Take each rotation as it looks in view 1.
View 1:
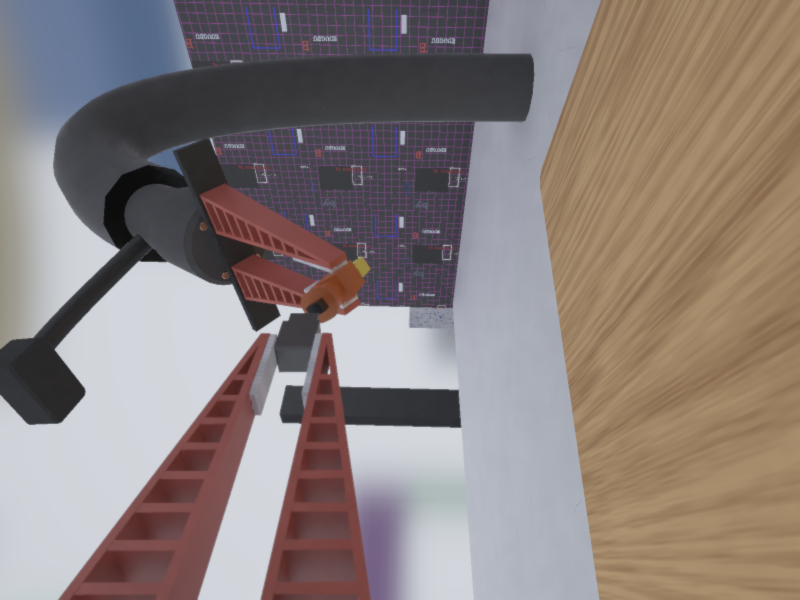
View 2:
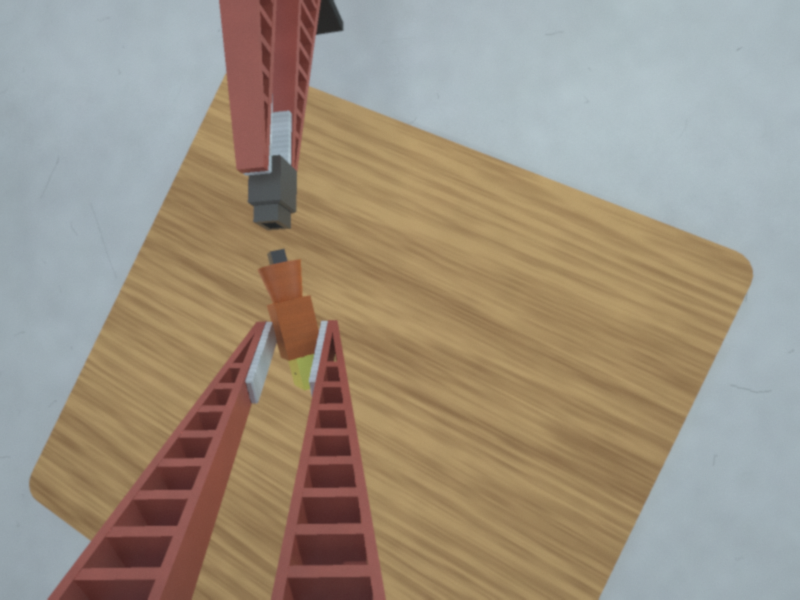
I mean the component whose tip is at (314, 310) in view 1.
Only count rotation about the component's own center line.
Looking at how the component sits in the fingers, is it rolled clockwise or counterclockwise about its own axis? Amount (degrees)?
25.2 deg counterclockwise
